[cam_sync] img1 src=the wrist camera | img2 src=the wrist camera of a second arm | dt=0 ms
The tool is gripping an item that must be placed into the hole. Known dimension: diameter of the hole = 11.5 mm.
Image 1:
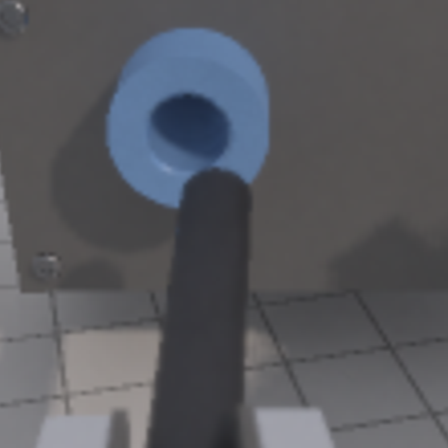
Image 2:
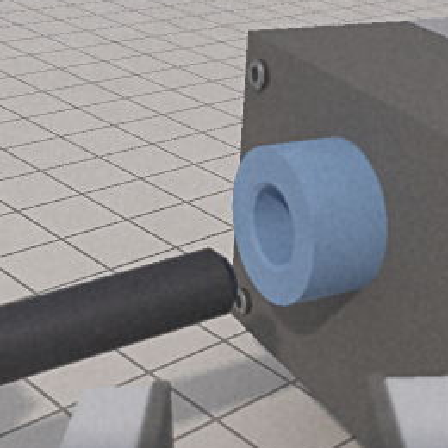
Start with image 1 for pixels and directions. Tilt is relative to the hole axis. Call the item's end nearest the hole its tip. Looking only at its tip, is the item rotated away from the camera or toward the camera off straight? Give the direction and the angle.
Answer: Toward the camera, 6.7°
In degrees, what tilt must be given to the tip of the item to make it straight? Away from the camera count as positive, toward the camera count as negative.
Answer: +6.7°
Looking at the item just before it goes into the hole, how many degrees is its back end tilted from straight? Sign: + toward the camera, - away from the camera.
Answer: -6.7°
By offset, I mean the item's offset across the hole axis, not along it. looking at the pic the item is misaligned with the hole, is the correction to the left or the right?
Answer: to the left
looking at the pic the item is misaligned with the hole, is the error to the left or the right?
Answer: to the right
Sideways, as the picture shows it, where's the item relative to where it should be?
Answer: Too far right
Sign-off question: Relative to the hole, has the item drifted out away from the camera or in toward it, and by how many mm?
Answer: Out away from the camera, 3.7 mm
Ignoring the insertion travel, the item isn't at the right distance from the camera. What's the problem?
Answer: It's too far from the camera.
